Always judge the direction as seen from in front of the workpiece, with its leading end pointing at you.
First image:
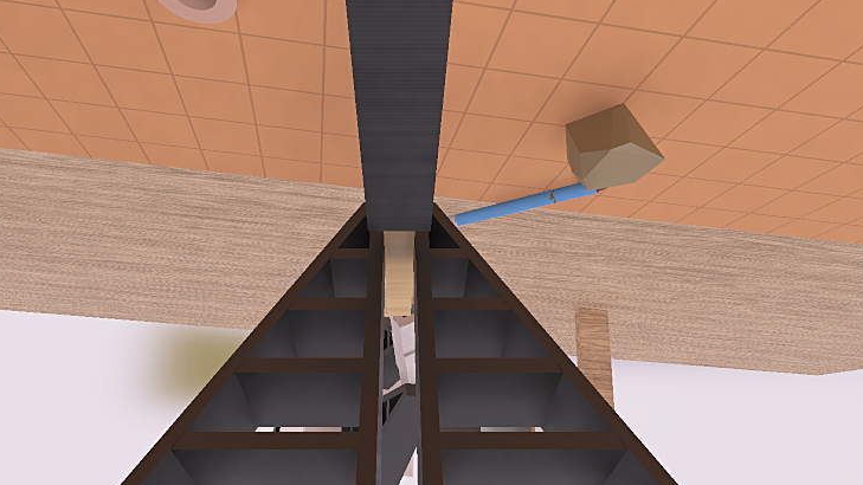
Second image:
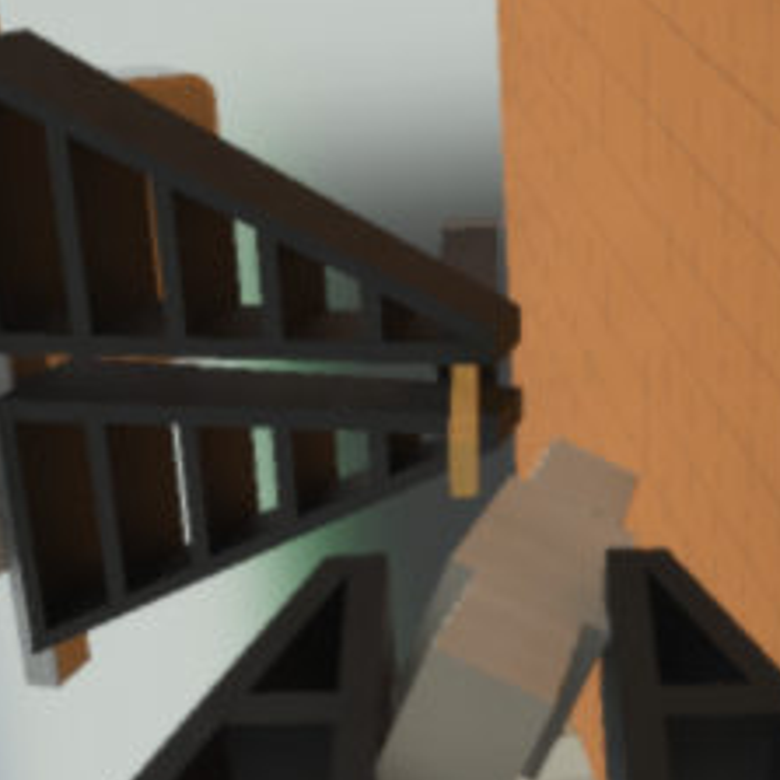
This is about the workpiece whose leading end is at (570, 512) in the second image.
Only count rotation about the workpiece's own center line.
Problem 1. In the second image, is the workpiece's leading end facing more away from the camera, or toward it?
Away
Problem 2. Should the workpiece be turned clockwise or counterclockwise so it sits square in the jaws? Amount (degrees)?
25° clockwise
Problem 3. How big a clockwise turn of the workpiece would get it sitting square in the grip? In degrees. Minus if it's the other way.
25
